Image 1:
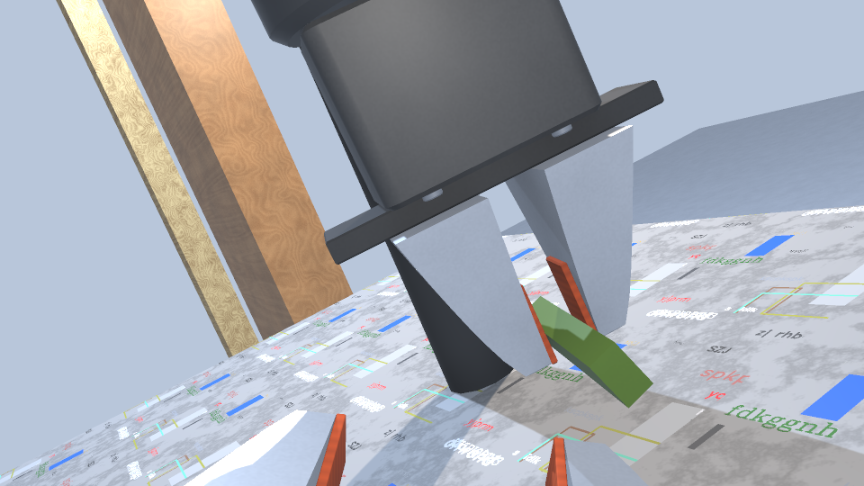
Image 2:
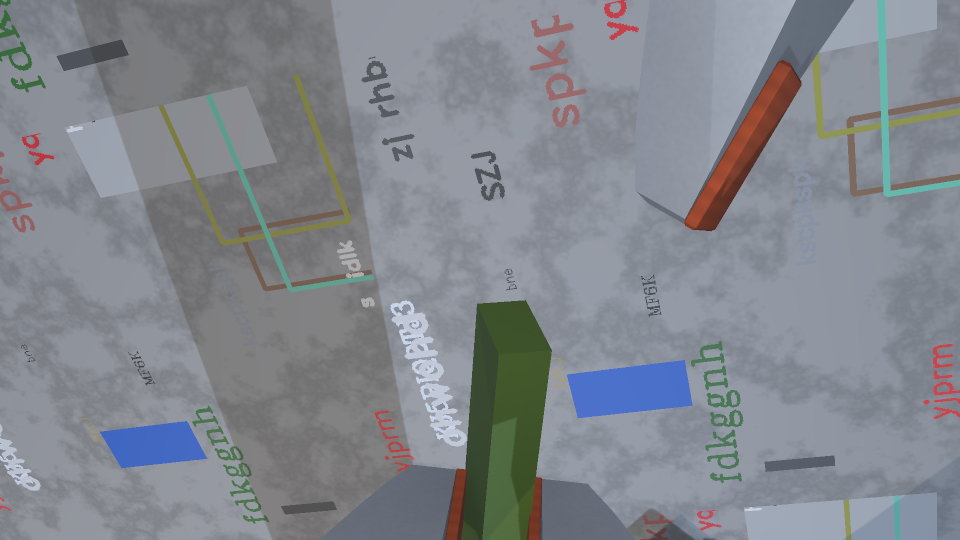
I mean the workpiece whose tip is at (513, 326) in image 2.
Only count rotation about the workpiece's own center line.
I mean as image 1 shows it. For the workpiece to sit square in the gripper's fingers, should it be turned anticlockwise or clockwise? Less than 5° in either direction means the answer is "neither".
Clockwise

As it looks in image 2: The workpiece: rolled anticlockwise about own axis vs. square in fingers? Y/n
Yes

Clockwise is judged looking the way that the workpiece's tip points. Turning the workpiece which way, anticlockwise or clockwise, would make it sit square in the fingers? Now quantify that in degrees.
Anticlockwise, 18°
